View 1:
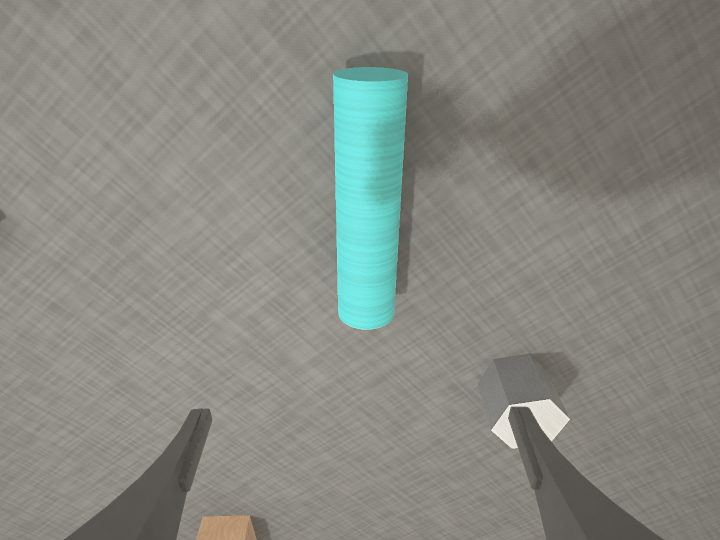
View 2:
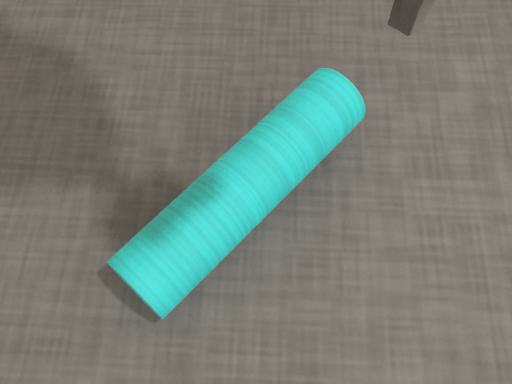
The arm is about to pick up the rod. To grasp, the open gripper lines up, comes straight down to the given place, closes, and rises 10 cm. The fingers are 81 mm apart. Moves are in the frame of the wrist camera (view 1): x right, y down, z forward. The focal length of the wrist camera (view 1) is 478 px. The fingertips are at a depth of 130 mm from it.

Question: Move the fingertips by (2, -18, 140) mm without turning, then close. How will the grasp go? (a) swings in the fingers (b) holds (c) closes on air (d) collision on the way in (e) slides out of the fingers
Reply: b
